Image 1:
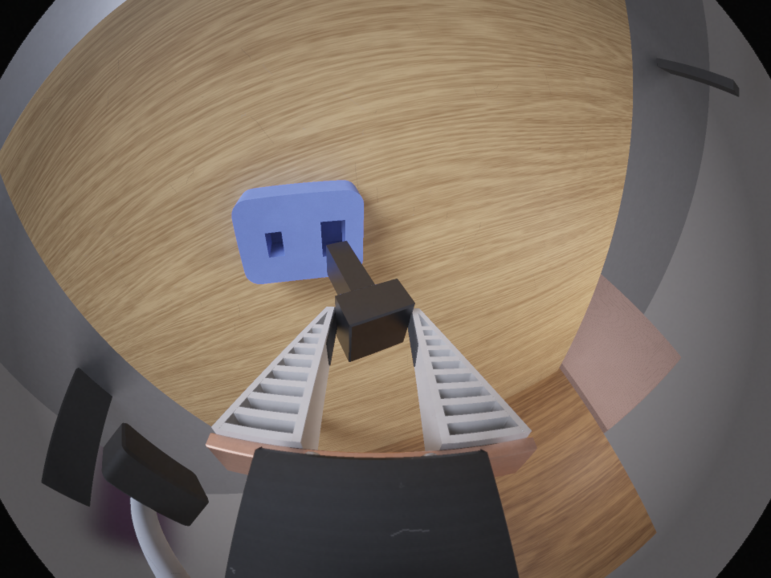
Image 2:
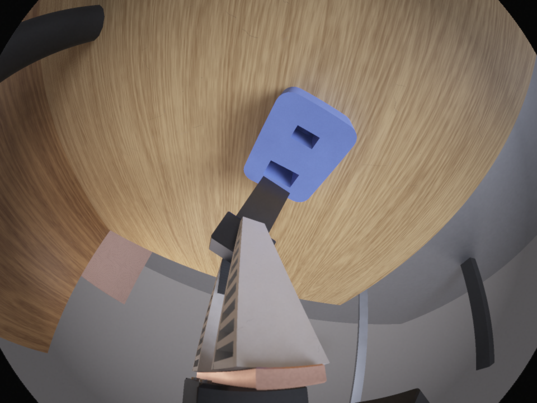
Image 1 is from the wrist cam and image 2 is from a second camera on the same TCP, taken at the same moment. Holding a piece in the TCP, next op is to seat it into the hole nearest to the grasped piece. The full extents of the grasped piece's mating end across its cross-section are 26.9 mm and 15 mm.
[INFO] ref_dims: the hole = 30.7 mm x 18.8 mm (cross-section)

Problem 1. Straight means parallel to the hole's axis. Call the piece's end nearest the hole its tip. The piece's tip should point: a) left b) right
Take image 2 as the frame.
a

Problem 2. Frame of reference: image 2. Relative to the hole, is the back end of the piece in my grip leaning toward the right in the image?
No

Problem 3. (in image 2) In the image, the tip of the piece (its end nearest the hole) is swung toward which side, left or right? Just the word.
right

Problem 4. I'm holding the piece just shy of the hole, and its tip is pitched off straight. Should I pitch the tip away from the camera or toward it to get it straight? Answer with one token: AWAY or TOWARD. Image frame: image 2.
AWAY

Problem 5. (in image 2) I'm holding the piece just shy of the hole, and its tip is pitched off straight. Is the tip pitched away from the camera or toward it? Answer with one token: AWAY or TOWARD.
TOWARD

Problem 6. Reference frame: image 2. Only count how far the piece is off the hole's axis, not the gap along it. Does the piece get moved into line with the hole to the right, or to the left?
right
